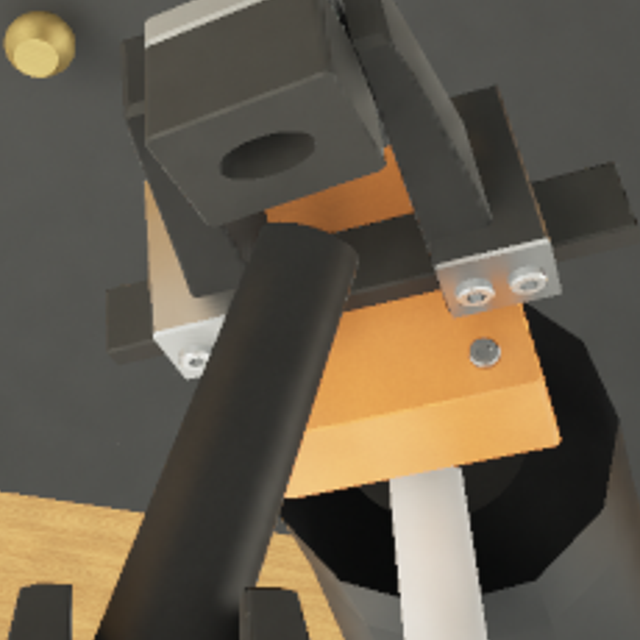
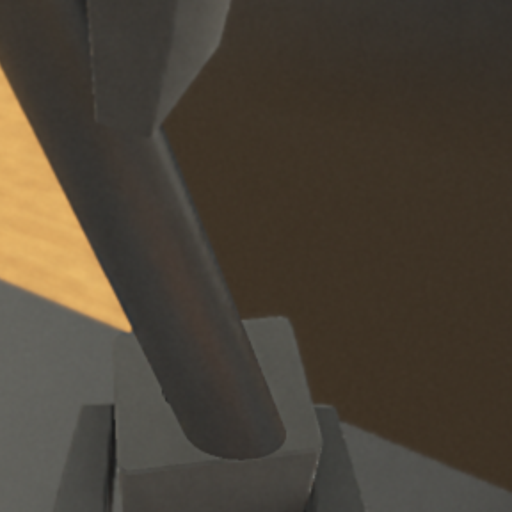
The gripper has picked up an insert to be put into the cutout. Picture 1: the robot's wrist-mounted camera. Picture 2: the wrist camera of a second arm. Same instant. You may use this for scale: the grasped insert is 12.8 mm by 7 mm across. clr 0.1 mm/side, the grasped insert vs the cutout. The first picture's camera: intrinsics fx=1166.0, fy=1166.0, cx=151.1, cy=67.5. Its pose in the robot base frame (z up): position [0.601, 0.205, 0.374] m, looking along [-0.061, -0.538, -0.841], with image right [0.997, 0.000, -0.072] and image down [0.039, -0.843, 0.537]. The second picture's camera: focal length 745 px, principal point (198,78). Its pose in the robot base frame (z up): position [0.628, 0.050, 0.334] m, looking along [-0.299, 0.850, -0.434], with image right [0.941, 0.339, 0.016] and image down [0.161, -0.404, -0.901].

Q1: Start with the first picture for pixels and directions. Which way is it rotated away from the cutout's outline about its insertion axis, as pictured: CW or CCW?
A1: CW

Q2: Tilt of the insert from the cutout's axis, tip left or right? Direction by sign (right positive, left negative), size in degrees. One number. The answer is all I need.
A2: 21

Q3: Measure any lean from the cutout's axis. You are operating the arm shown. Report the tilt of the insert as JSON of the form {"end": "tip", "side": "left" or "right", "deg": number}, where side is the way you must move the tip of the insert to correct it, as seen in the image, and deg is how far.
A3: {"end": "tip", "side": "left", "deg": 21}

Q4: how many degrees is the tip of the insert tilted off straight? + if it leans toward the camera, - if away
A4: -5°

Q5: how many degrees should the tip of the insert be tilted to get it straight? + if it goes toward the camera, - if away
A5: +5°

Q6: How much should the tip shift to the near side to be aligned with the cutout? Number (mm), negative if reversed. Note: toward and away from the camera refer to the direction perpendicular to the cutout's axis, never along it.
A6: 9
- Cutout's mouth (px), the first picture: (266,156)
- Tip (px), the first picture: (310,241)
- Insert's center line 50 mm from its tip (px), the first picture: (173,620)
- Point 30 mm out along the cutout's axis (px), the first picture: (289,364)
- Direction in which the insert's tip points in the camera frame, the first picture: [0.36, -0.62, 0.70]
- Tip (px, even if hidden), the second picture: (235,434)
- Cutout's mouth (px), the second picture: (211,386)
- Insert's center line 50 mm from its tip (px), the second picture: (66,62)
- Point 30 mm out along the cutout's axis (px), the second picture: (222,230)
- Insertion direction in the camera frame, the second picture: [-0.03, 0.80, 0.60]
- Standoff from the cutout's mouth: 7 mm
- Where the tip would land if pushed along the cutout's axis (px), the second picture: (231,463)
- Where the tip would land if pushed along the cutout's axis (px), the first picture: (305,200)
